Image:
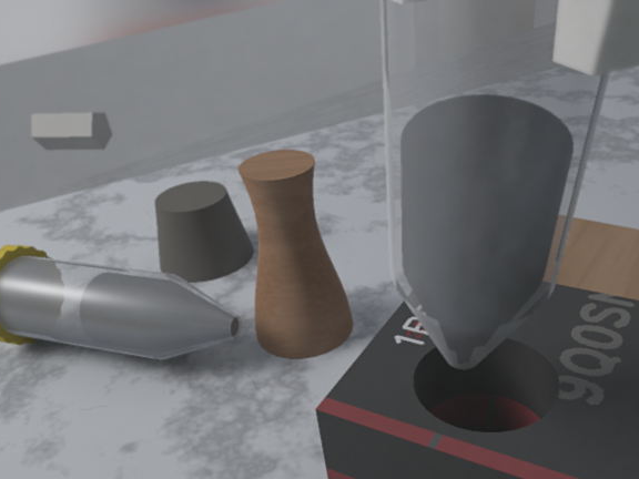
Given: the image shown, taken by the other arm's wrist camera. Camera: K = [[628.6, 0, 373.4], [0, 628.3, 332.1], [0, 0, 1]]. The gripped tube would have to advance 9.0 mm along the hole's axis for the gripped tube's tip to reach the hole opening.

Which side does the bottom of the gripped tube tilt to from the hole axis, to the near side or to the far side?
far side
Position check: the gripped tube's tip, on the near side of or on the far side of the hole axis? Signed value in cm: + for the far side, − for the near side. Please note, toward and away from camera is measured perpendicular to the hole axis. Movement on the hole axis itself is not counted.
-0.30
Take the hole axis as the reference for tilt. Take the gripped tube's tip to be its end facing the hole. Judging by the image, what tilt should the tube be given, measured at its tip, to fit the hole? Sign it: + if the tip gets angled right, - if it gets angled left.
3°
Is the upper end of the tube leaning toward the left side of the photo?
No
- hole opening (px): (485, 379)
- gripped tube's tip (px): (462, 355)
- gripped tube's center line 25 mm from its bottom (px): (472, 267)
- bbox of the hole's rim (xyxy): [413, 335, 559, 432]
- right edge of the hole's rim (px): (559, 382)
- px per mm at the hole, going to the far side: 3.1
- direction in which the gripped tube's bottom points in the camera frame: [0.04, 0.64, 0.77]
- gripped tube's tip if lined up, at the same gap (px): (486, 347)
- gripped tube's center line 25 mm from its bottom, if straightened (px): (464, 248)
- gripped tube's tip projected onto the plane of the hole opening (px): (462, 388)
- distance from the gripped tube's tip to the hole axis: 0.56 cm
